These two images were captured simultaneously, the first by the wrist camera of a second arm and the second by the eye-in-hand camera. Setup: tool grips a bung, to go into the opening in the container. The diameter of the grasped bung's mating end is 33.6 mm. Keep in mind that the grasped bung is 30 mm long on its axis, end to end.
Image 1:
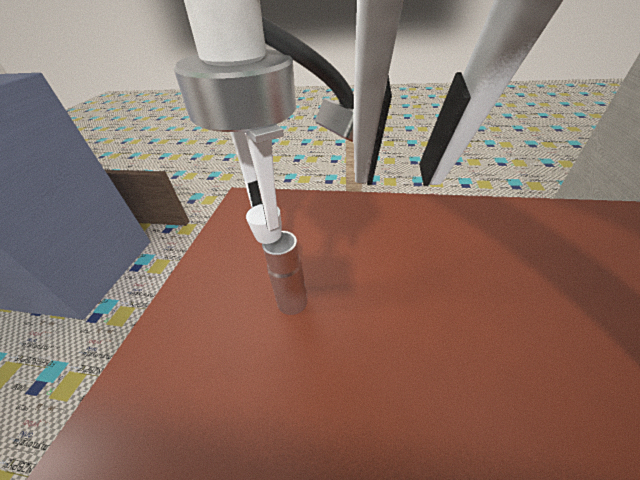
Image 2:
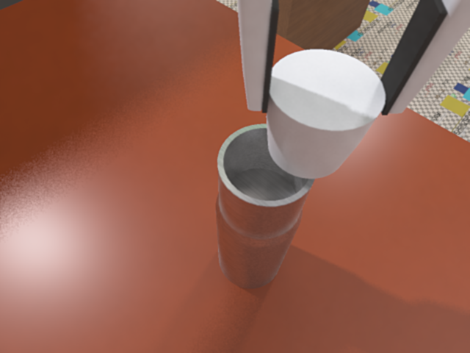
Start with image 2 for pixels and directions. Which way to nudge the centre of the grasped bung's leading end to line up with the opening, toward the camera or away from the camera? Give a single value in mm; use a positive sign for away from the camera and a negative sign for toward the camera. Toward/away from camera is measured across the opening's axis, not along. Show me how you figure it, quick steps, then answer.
Image 2: lower end at (306, 146), opening at (267, 161)
Image 1: lower end at (268, 234), opening at (279, 242)
Let g be the gap along the axis, d the offset away from image 2's camera, and s the offset to the right in image 2
s ≈ 12.9 mm
In image 2 it looks 8.4 mm out along the axis: 0.58 g + 0.81 d - 0.07 s = 8.4
In image 1 it looks 10.9 mm out along the axis: 0.74 g - 0.03 d + 0.67 s = 10.9
Solving: g = 3.4 mm, d = 9.0 mm
Answer: -9.0
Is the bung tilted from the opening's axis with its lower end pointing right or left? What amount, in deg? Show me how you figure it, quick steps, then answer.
Lower end at (306, 146)
20 mm back along its center line: (318, 109)
If it were straight, that would be at (318, 109)
The difference has a component of 0.3 px left
At about 3.07 px/mm, that's 0.3 / 3.07 = 0.1 mm
Its top leans asin(0.1 / 20) = 0° that way
Answer: 0 degrees
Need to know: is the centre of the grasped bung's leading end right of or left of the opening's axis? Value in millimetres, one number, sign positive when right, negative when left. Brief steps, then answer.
Lower end at (306, 146), opening at (267, 161)
Gap along the axis ≈ 3.5 mm
Pushed straight in, it lands at (304, 151)
Its miss has a component of 33.6 px right
Scale that way ≈ 2.6 px/mm
Offset = 33.6 / 2.6 = 12.9 mm
Answer: +12.9
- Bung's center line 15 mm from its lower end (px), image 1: (266, 224)
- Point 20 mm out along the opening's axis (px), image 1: (276, 228)
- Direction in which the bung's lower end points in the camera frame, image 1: [0.07, 0.73, 0.68]
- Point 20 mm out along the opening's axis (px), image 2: (273, 127)
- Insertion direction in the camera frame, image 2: [-0.02, 0.53, 0.85]
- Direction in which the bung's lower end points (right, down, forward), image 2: [-0.02, 0.54, 0.84]
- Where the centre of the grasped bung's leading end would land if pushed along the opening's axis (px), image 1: (269, 237)
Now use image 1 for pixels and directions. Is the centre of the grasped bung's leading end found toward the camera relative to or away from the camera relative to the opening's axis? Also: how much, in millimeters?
Away, 12.6 mm
